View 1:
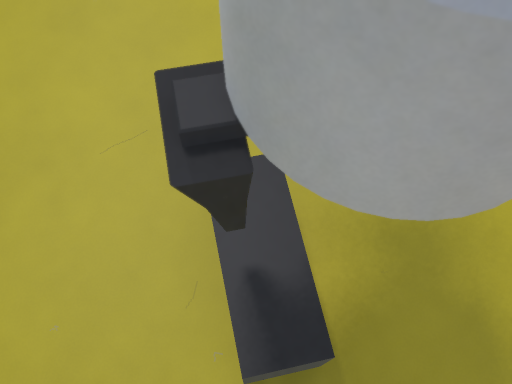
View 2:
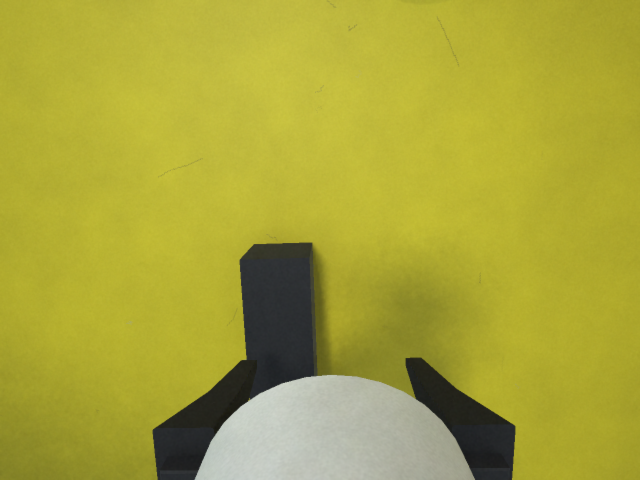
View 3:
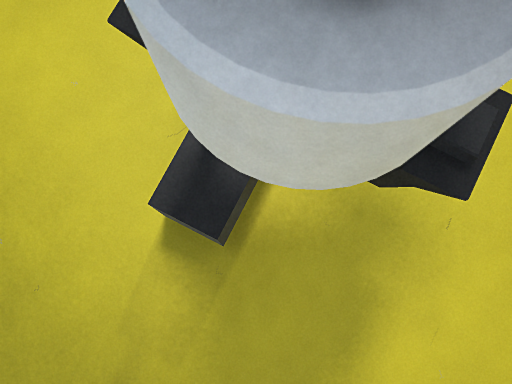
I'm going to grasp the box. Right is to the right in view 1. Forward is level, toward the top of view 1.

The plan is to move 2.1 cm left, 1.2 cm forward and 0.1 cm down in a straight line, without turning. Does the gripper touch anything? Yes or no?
No
